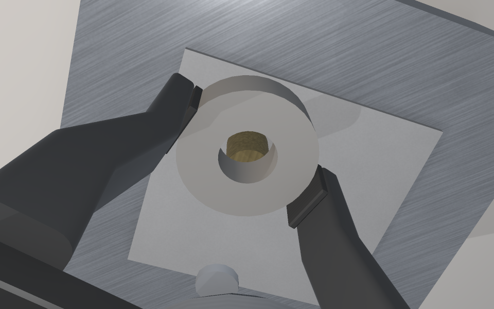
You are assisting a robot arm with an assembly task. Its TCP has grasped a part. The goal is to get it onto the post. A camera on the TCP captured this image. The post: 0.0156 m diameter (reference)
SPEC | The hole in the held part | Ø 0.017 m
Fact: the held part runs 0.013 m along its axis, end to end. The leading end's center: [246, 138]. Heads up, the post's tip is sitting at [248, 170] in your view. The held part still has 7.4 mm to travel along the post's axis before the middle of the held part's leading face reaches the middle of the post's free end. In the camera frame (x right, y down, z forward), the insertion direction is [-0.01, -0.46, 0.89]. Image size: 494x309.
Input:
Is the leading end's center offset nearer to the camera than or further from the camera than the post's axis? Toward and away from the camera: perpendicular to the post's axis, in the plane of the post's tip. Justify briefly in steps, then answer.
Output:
Leading end at [246, 138], post at [248, 170]
Gap along the axis ≈ 7.4 mm
Pushed straight on, it lands at [245, 128]
Its miss has a component of 41.9 px nearer to the camera
Scale that way ≈ 2.7 px/mm
Offset = 41.9 / 2.7 = 15.5 mm
Answer: Nearer
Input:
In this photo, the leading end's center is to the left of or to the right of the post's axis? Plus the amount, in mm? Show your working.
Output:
Leading end at [246, 138], post at [248, 170]
Gap along the axis ≈ 7.4 mm
Pushed straight on, it lands at [245, 128]
Its miss has a component of 1.1 px to the left
Scale that way ≈ 3.02 px/mm
Offset = 1.1 / 3.02 = 0.4 mm
Answer: 0.4 mm left
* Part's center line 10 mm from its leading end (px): [247, 153]
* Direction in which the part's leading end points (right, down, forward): [-0.04, -0.48, 0.88]
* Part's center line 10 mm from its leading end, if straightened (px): [246, 153]
